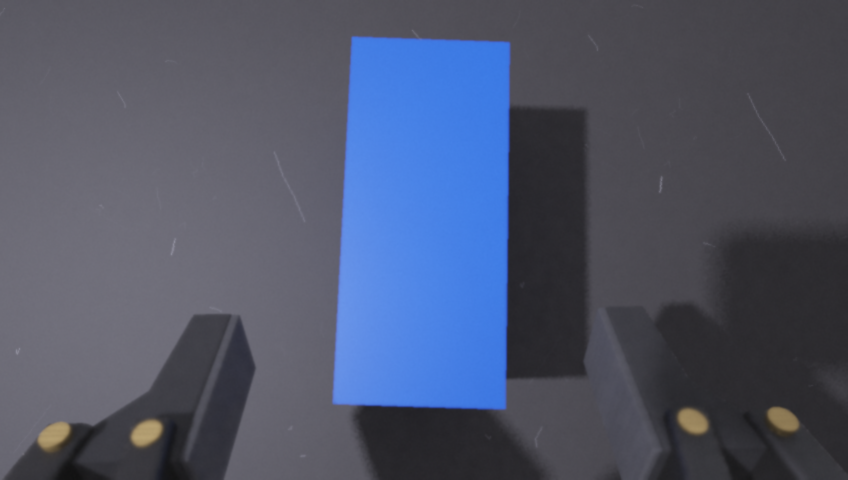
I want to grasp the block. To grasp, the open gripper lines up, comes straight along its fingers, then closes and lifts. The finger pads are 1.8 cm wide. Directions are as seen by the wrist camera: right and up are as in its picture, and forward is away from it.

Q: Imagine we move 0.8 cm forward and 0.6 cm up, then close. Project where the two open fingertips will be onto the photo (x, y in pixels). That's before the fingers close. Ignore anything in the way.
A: [260, 311] and [579, 305]

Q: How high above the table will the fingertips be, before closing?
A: 4.5 cm

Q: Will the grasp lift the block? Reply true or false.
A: true
